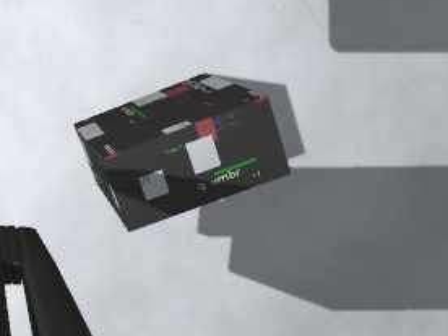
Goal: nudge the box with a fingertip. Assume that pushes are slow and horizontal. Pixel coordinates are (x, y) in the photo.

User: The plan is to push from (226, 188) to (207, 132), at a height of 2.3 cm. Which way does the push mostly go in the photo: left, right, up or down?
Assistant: up

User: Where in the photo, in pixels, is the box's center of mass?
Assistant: (169, 146)

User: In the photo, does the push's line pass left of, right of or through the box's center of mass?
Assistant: Right of it

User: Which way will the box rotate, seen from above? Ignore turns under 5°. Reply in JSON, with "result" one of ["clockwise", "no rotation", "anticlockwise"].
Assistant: {"result": "anticlockwise"}
